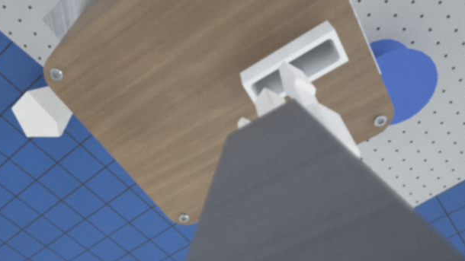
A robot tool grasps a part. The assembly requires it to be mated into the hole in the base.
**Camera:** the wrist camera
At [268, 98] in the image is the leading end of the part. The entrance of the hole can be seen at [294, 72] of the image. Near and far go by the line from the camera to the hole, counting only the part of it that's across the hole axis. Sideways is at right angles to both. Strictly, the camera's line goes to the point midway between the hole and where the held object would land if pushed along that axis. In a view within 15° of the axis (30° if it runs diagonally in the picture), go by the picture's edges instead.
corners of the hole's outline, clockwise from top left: [249, 85], [331, 36], [341, 59], [261, 104]
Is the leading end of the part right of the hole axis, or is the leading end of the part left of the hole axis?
left
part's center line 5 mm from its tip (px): [271, 107]
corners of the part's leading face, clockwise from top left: [283, 60], [303, 72], [255, 132], [237, 123]
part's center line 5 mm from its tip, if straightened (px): [271, 106]
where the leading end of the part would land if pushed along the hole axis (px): [266, 90]
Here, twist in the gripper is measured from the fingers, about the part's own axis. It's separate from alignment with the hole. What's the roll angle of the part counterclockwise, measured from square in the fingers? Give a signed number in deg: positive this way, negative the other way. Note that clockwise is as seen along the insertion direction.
26.6
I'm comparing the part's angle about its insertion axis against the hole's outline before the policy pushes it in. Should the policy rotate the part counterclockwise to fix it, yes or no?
No.
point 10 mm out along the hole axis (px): [300, 86]
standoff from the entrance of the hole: 0.60 cm
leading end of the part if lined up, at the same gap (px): [298, 80]
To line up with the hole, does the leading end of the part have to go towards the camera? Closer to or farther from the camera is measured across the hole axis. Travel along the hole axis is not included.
yes
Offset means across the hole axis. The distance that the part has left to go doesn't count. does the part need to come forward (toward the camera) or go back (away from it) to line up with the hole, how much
forward, 1.6 mm
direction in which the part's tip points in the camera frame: [0.00, -0.66, 0.75]
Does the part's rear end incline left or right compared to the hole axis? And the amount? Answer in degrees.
0.4 degrees right
